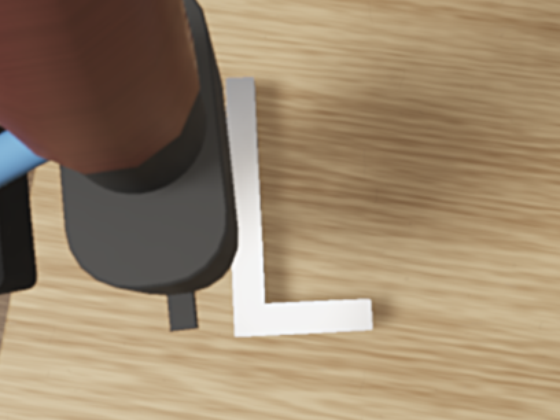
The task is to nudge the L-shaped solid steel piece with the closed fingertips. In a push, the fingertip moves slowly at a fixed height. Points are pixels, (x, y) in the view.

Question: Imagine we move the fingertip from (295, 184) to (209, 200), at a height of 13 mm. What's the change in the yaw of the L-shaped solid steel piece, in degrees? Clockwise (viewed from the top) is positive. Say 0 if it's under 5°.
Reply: -24
